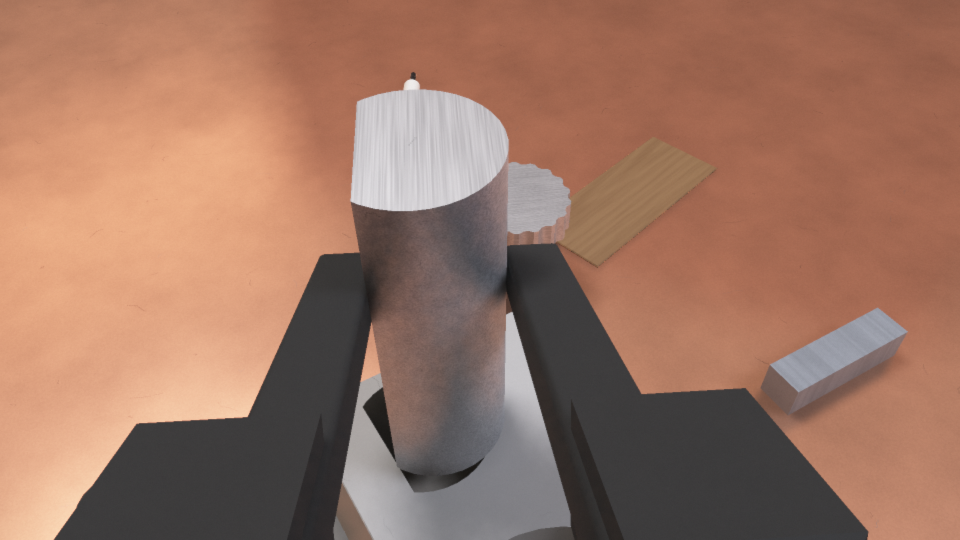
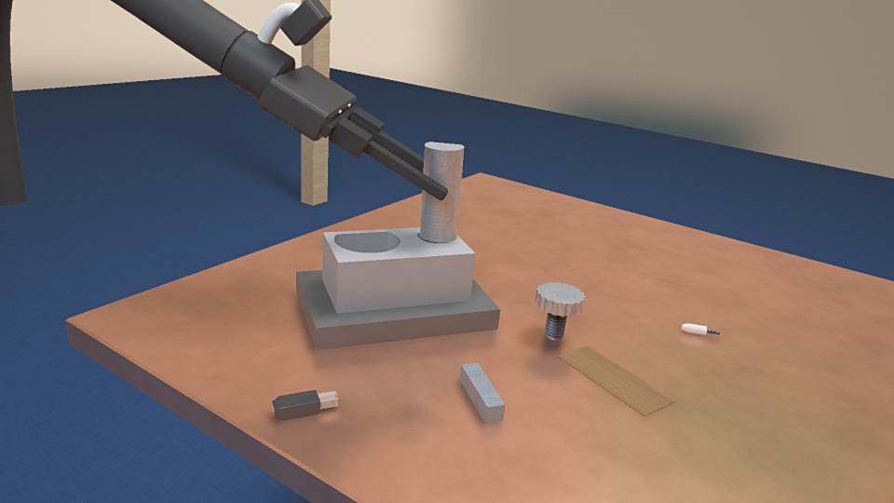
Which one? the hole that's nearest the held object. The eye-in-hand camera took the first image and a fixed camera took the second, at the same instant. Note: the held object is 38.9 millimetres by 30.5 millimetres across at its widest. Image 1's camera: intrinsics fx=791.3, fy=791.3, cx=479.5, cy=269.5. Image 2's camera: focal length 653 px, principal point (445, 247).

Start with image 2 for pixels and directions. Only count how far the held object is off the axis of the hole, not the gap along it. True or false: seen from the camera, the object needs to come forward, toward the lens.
False

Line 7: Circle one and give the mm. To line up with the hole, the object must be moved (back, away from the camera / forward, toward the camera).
Back, away from the camera, 4.3 mm

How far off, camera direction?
4.3 mm too close to the camera.

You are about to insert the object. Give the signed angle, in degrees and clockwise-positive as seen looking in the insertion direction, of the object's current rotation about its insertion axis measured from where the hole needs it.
+27°

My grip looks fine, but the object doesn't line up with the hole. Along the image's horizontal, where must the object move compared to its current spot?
To the left of it.
